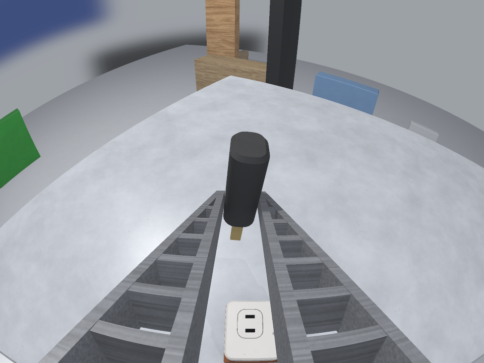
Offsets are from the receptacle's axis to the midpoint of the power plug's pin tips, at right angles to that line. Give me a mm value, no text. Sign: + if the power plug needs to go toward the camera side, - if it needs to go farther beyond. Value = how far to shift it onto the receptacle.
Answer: 40.7
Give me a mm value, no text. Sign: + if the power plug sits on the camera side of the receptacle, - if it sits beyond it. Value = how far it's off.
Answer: -40.7
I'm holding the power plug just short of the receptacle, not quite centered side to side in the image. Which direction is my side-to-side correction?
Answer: Rightward.
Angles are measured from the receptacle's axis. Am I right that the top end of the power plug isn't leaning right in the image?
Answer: No
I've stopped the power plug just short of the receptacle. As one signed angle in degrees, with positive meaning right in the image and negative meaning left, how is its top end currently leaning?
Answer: 6°
